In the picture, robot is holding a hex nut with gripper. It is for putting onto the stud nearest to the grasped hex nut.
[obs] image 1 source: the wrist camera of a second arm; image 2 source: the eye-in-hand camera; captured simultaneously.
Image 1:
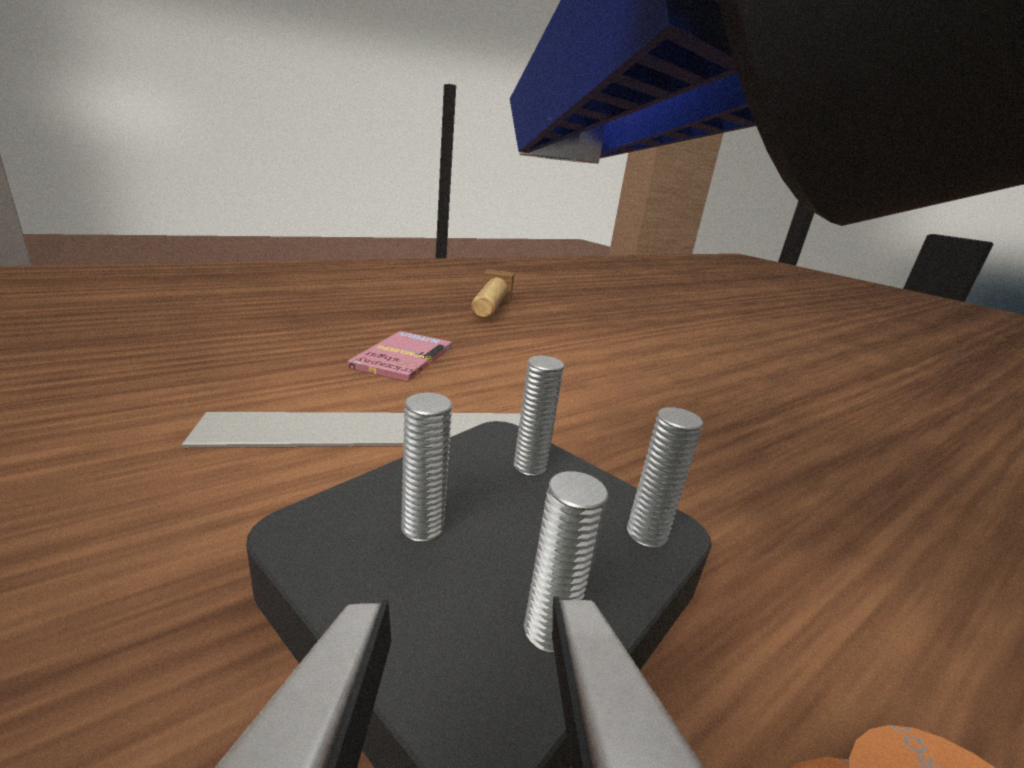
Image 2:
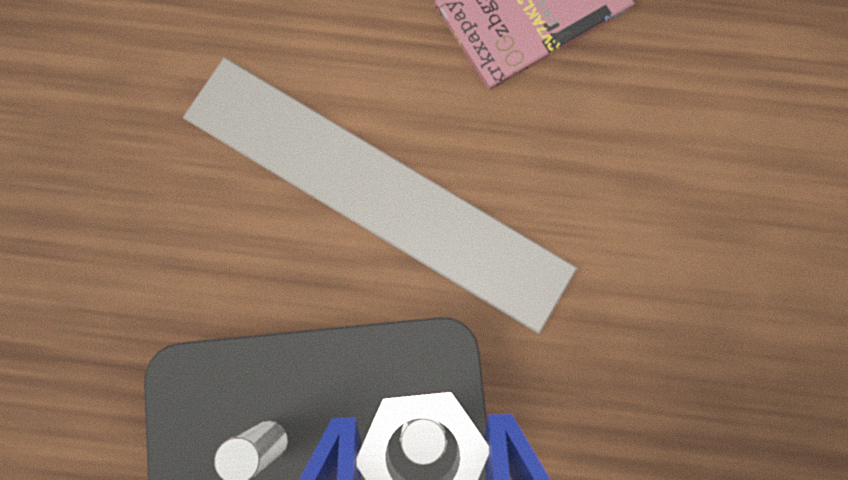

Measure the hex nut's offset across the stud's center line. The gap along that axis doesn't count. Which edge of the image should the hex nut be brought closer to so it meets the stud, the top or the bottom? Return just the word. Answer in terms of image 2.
bottom
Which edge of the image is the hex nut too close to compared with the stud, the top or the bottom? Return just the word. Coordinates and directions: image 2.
top
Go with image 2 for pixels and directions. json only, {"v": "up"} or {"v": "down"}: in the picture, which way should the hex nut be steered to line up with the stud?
{"v": "down"}
